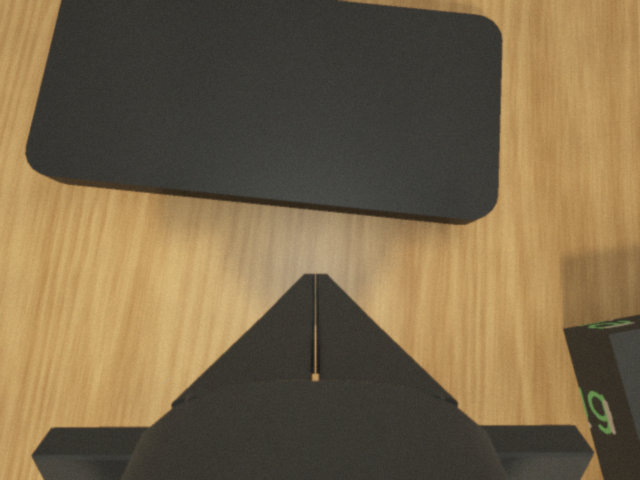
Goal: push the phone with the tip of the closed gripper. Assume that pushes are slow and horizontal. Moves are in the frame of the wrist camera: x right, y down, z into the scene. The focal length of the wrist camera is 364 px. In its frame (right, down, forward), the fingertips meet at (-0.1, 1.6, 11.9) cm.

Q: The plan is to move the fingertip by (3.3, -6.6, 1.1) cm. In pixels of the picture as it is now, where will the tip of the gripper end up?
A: (409, 98)

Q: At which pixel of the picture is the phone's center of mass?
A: (273, 98)

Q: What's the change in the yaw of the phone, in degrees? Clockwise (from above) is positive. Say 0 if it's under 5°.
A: -29

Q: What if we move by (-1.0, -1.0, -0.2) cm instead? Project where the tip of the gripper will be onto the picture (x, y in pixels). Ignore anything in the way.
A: (285, 256)
